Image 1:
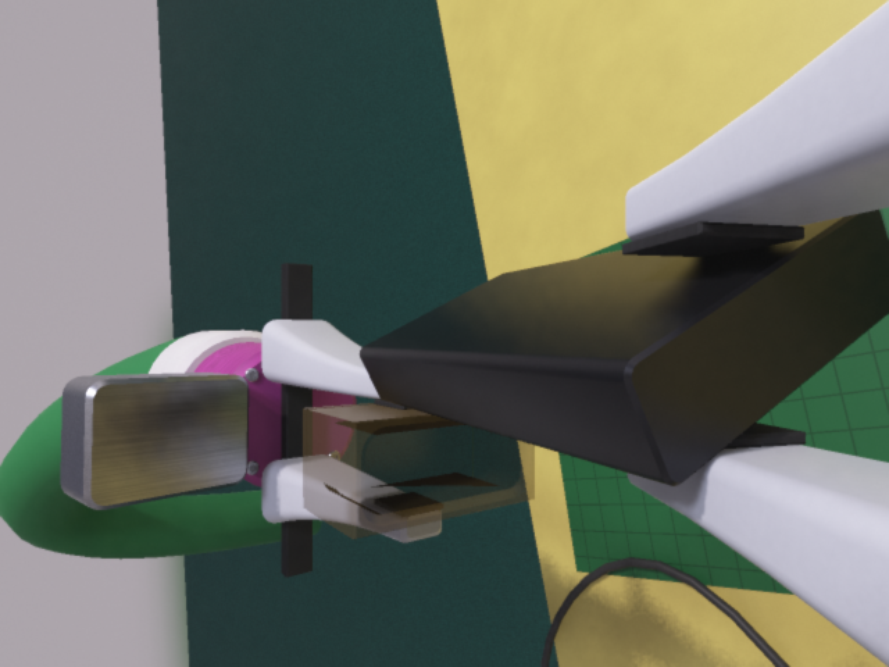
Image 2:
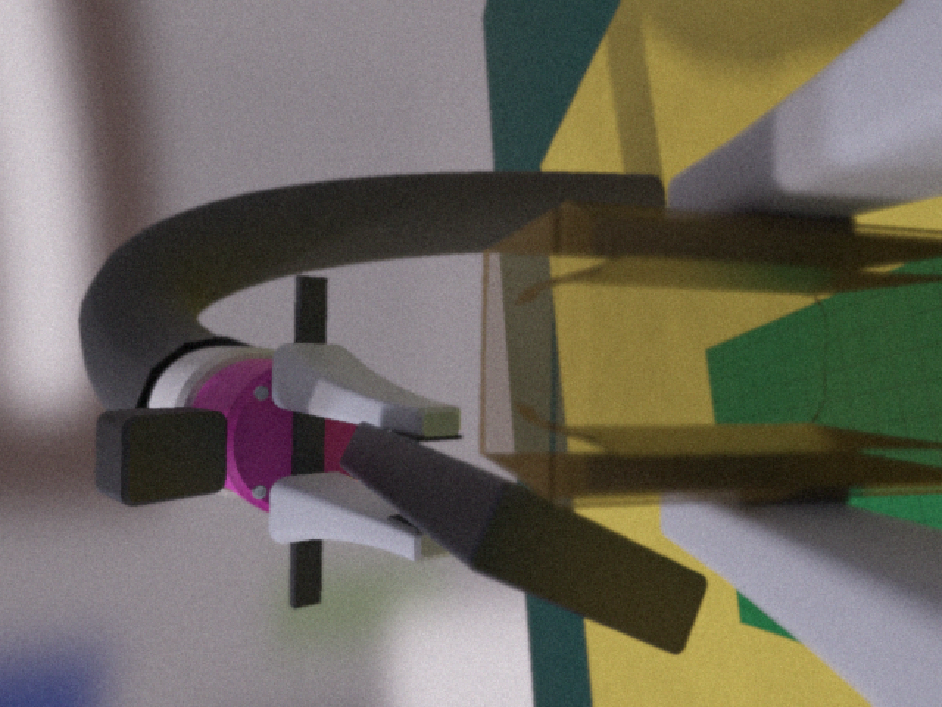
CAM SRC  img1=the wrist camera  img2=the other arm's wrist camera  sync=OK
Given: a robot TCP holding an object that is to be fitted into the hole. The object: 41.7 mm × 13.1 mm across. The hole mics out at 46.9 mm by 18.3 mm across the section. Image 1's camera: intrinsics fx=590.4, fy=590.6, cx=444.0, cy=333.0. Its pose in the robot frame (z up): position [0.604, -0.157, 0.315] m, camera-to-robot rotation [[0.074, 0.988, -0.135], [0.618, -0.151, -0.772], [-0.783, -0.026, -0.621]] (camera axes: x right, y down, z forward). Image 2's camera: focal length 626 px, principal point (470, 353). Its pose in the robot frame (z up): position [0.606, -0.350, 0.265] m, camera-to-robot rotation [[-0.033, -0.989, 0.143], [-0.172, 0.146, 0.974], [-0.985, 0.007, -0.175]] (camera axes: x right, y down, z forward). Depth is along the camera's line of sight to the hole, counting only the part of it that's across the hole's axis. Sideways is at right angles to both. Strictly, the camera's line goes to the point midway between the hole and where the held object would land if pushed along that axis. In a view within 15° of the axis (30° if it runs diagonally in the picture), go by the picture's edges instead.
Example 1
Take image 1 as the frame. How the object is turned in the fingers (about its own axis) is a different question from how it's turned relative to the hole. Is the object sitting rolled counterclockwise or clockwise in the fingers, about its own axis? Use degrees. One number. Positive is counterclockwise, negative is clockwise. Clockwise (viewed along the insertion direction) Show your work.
Across its tip, its midline runs from (436, 309) to (458, 357)
Square in the fingers, that would run from (447, 307) to (447, 360)
So it's rolled about 26° counterclockwise
Answer: 26
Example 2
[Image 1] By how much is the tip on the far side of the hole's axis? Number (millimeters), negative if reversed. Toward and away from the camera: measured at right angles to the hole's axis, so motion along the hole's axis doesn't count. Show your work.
Image 1: tip at (447, 334), hole at (454, 465)
Image 2: tip at (601, 574), hole at (670, 356)
Let g be the gap along the axis, d the offset away from image 1's camera, and s the offset downward in image 1
s ≈ -30.0 mm
In image 1 it looks -9.9 mm out along the axis: 0.62 g + 0.78 d + 0.13 s = -9.9
In image 2 it looks 9.0 mm out along the axis: 0.51 g - 0.84 d + 0.17 s = 9.0
Solving: g = 6.5 mm, d = -12.8 mm
Answer: -12.8
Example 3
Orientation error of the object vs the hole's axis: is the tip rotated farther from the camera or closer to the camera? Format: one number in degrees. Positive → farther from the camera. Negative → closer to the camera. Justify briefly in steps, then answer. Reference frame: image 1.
Tip at (447, 334)
50 mm back along its center line: (587, 332)
If it were straight, that would be at (630, 334)
The difference has a component of 39.3 px closer to the camera
At about 4.31 px/mm, that's 39.3 / 4.31 = 9.1 mm
Its tail end leans asin(9.1 / 50) = 10° that way, so its tip points farther from the camera
Answer: 10
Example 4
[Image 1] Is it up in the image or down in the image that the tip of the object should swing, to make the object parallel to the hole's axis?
Down
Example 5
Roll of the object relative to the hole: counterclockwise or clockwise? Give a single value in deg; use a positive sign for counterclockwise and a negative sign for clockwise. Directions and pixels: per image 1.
26
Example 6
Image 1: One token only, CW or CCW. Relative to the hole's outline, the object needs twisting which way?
CW
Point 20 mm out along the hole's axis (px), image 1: (509, 481)
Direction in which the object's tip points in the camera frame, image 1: [-0.42, 0.01, 0.91]
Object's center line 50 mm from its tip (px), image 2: (465, 500)
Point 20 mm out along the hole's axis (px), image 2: (606, 355)
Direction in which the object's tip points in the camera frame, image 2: [0.40, 0.00, -0.92]
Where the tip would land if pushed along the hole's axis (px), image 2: (621, 591)
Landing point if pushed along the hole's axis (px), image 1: (432, 334)
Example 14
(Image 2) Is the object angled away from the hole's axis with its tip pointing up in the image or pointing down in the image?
Up
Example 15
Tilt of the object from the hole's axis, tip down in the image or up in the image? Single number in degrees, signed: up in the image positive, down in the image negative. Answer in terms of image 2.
4
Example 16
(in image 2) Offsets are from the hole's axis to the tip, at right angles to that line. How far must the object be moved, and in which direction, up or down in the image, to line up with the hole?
32.3 mm up
